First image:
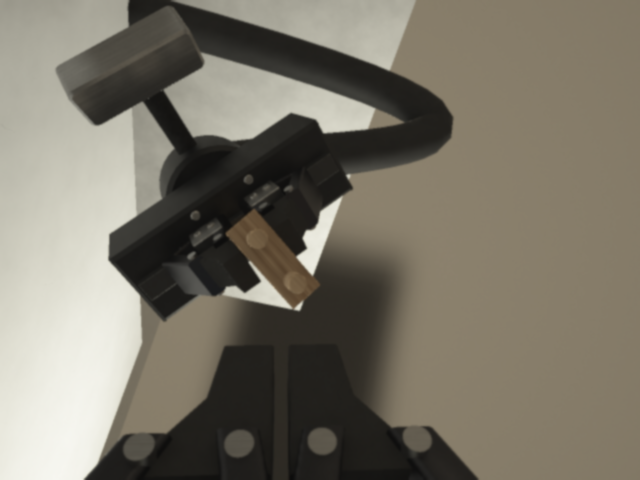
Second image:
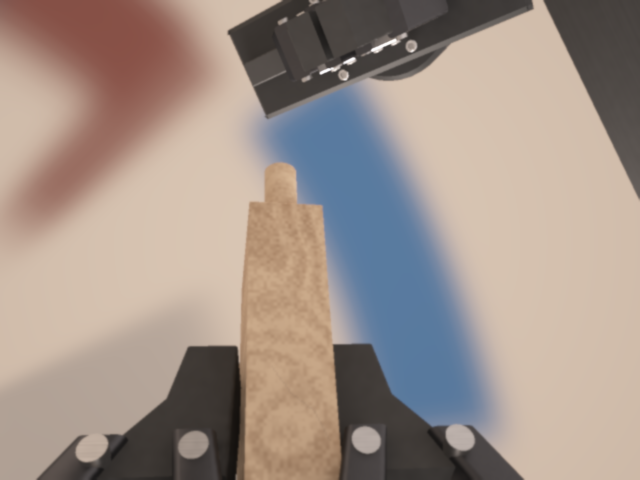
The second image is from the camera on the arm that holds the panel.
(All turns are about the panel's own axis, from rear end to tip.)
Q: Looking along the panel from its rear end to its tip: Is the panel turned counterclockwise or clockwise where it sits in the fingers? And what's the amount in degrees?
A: clockwise, 6.0°

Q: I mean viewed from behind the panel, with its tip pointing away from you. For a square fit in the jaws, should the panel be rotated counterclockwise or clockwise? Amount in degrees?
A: counterclockwise, 6.0°

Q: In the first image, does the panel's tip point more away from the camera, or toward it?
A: toward

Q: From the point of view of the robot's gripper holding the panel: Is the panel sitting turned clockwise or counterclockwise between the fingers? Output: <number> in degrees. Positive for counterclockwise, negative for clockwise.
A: -6.0
